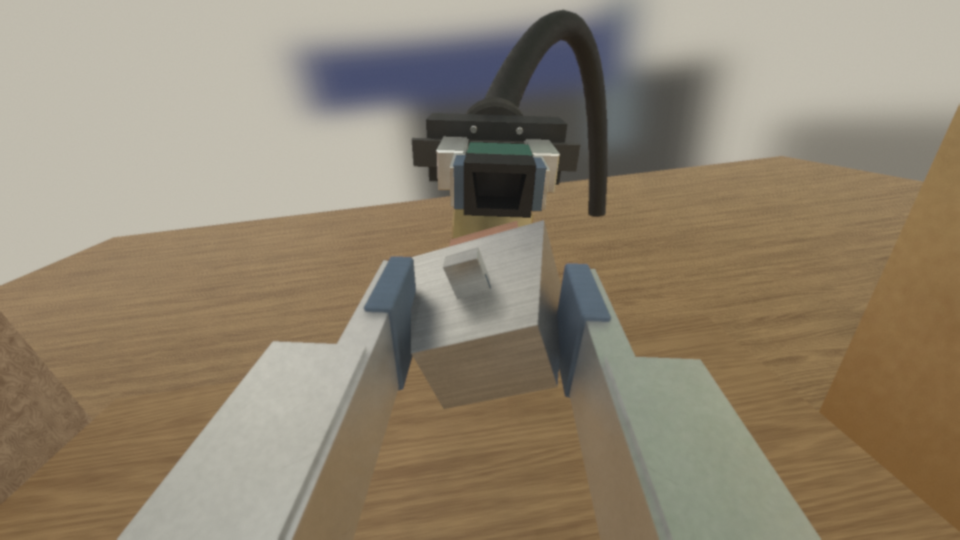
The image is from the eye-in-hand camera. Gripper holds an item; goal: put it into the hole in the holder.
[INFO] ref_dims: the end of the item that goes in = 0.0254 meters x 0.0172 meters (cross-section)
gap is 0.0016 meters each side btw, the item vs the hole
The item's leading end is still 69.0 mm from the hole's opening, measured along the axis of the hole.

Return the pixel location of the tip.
(490, 249)
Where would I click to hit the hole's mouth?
(498, 191)
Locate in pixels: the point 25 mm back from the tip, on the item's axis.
(489, 285)
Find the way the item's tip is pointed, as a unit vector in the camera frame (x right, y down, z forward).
[0.03, -0.51, 0.86]
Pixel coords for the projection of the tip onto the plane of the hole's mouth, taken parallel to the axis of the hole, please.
(492, 189)
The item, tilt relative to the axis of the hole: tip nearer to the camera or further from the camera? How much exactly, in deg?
0 deg
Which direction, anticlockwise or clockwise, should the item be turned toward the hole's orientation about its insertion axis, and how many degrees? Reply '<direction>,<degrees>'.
clockwise,20
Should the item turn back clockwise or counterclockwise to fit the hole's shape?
clockwise
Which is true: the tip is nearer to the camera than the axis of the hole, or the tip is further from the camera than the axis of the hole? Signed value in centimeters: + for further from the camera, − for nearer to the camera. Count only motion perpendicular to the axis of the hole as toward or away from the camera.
-0.08
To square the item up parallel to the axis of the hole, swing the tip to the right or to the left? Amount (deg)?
0 deg
